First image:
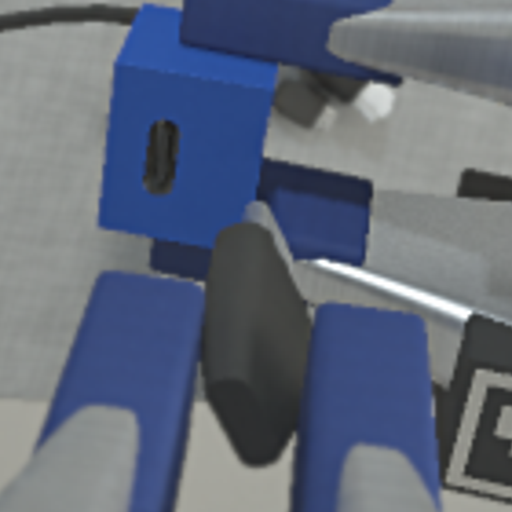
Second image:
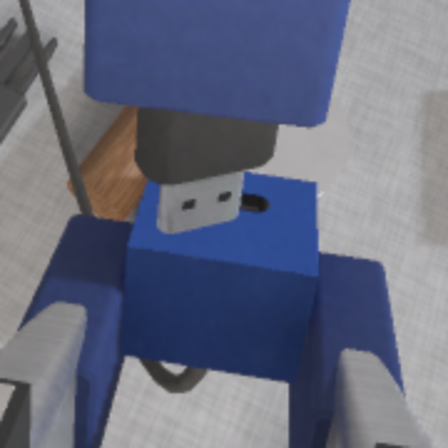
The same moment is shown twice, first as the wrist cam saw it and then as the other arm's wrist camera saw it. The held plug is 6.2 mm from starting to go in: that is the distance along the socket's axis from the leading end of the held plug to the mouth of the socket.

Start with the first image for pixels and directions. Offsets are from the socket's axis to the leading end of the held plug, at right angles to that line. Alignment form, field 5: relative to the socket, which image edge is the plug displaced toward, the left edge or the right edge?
Right edge

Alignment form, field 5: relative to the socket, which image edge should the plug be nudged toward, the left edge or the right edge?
Left edge

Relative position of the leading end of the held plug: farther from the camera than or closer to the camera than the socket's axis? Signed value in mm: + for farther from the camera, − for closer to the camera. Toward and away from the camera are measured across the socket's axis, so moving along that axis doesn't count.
2.0

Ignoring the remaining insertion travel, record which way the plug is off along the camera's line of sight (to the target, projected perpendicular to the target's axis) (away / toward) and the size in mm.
Away, 2.0 mm

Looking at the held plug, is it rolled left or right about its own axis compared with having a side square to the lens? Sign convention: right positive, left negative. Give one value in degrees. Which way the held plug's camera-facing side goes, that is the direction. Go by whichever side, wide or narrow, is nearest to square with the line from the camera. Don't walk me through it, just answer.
-30

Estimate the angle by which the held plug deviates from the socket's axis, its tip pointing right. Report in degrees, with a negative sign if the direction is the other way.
0

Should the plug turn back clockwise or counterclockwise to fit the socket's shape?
clockwise

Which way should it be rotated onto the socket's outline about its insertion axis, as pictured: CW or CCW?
CW

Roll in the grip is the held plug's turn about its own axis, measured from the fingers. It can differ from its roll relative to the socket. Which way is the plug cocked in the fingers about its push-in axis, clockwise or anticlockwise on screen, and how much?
anticlockwise, 30°

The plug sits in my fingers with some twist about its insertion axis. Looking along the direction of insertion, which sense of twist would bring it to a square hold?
Clockwise
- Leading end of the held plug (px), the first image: x=269, y=235
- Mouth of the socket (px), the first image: x=161, y=158
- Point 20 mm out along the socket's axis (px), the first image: x=123, y=274
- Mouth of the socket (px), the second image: x=230, y=199
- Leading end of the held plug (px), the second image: x=198, y=220
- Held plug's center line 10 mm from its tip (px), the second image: x=208, y=132
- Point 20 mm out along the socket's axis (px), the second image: x=252, y=41
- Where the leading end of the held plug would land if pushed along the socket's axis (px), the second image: x=192, y=269
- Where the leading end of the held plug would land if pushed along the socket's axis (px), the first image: x=273, y=201

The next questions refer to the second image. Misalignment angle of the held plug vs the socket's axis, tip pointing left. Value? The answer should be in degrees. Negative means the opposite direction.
0
